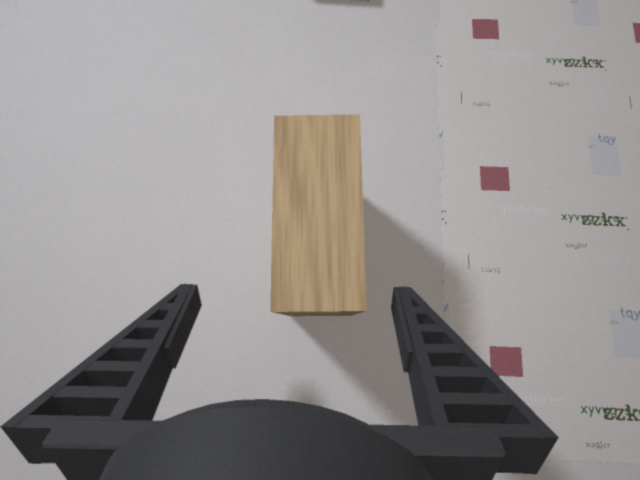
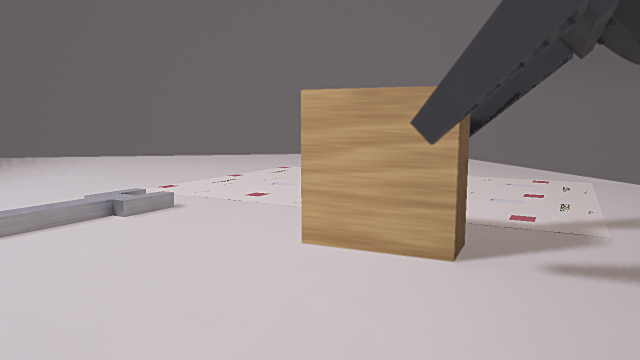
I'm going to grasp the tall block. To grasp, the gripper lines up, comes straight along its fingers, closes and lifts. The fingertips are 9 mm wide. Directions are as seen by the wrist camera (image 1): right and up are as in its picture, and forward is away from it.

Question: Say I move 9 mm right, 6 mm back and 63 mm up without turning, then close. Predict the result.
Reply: The fingers miss it, and close on air.

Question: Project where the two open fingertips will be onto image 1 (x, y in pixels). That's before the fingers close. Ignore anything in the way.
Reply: [221, 98] and [422, 99]
